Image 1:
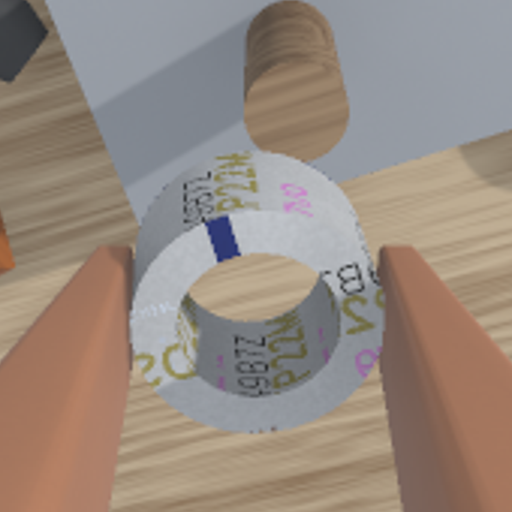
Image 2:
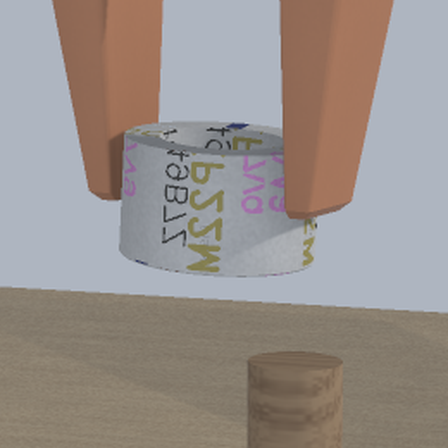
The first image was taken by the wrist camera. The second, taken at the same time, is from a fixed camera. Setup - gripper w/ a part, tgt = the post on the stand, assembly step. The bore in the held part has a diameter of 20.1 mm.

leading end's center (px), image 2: (216, 255)
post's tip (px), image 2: (295, 361)
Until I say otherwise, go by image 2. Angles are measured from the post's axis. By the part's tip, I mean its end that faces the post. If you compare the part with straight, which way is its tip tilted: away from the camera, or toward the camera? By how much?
Away from the camera, 2 degrees
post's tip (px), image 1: (296, 113)
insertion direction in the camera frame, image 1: [0.00, -0.44, 0.90]
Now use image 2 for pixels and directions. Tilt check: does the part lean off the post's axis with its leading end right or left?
left
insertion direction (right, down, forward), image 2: [0.01, 0.99, 0.12]
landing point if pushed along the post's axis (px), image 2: (215, 371)
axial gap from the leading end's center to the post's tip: 18.8 mm
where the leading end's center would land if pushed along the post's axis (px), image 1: (250, 202)
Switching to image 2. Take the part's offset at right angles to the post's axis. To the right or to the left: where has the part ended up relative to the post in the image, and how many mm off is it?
To the left, 12.8 mm
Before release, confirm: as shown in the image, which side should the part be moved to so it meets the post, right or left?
Right
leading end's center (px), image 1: (250, 257)
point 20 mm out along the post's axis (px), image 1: (301, 163)
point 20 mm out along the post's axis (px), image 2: (296, 240)
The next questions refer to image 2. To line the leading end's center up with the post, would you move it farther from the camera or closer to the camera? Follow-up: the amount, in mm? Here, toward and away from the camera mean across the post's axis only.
farther, 9.0 mm
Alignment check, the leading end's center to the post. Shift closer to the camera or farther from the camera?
farther
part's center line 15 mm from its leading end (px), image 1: (256, 311)
